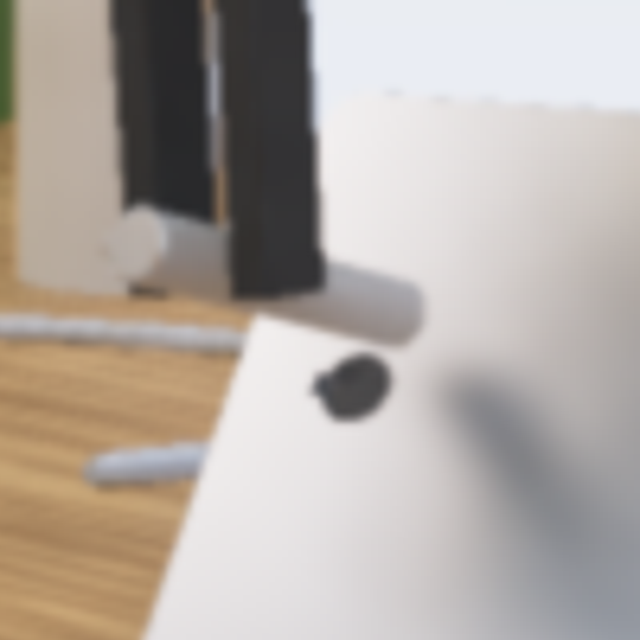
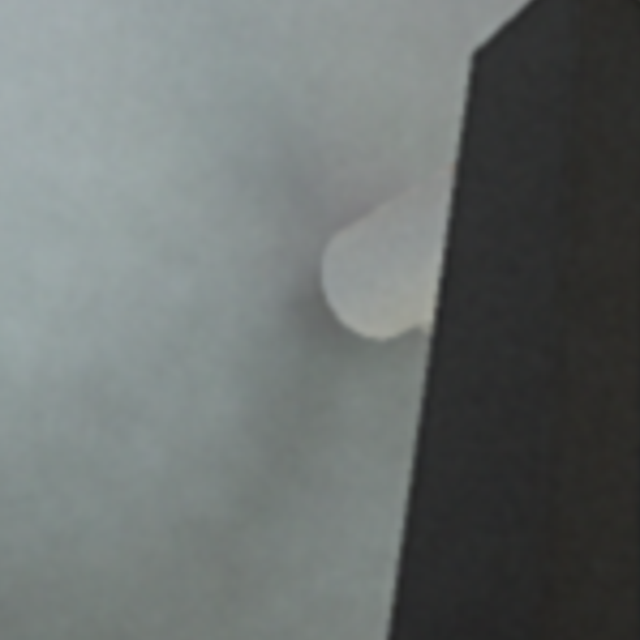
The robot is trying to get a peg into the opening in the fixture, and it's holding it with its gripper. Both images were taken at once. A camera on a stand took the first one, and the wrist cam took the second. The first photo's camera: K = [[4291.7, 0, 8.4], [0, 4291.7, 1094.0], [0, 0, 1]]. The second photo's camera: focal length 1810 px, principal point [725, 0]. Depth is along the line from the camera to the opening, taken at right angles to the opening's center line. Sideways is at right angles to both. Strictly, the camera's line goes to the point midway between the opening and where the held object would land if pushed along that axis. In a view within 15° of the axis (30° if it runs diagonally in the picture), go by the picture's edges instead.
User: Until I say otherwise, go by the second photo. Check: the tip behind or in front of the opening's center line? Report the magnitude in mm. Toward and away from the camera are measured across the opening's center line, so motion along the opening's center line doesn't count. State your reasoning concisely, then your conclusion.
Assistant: The second photo: tip at [369, 282], opening at [467, 262]
The first photo: tip at [401, 315], opening at [356, 387]
Let g be the gap along the axis, d the offset away from the second photo's camera, and s the offset downward in the second photo
s ≈ -1.7 mm
In the second photo it looks -7.7 mm out along the axis: 0.32 g + 0.95 d + 0.02 s = -7.7
In the first photo it looks 3.0 mm out along the axis: 0.6 g + 0.08 d + 0.79 s = 3.0
Solving: g = 8.7 mm, d = -11.0 mm
=> in front, 11.0 mm

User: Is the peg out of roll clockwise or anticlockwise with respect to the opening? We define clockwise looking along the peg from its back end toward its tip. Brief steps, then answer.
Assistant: Across its tip, its midline runs from [320, 249] to [417, 315]
Matched to the opening, that would run from [318, 252] to [418, 312]
So it's rolled about 4° clockwise
=> clockwise

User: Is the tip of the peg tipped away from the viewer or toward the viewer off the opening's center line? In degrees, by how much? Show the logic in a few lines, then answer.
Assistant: Tip at [369, 282]
10 mm back along its center line: [441, 242]
If it were straight, that would be at [404, 267]
The difference has a component of 47.5 px away from the viewer
At about 12.98 px/mm, that's 47.5 / 12.98 = 3.7 mm
Its back end leans asin(3.7 / 10) = 22° that way, so its tip points toward the viewer
=> toward, 22°

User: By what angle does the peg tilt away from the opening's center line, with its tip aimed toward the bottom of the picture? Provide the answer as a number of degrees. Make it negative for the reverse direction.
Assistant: 3

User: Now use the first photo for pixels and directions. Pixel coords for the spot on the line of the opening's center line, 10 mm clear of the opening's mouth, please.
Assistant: [325, 354]

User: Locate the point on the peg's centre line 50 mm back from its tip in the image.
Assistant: [148, 249]

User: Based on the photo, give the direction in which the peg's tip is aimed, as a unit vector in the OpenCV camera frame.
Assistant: [0.70, 0.03, 0.72]

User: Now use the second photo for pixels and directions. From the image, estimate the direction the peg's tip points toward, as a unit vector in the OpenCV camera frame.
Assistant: [-0.67, 0.41, 0.62]

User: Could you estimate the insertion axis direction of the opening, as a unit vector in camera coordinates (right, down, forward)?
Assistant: [-0.43, 0.25, 0.87]

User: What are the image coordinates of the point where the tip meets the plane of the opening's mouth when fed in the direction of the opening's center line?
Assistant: [342, 294]

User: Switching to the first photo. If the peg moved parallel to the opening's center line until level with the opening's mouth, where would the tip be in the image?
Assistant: [427, 345]
